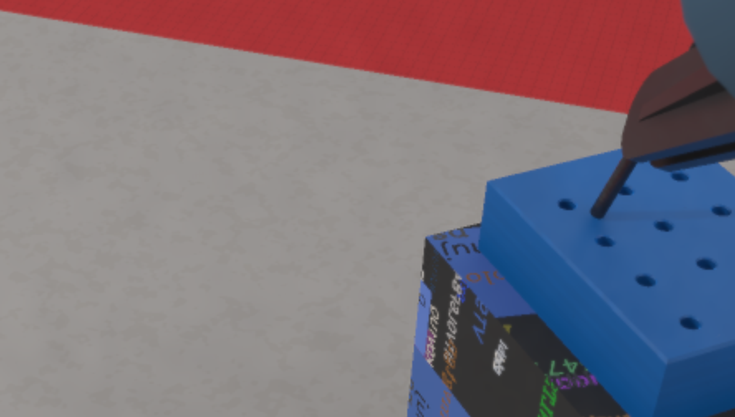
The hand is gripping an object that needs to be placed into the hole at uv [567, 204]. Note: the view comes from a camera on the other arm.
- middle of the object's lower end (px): (596, 214)
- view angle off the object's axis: 59°
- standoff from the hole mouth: 0.6 mm
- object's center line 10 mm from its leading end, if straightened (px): (604, 173)
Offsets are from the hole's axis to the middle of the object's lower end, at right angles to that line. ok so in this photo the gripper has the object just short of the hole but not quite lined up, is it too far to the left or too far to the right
too far to the right
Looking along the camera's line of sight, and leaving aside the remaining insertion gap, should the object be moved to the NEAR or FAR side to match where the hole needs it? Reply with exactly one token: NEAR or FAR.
FAR
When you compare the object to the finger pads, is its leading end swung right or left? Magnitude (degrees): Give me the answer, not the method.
0°
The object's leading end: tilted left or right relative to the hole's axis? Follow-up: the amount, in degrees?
17° left
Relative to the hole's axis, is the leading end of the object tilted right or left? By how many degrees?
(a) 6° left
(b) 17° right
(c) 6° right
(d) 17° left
d
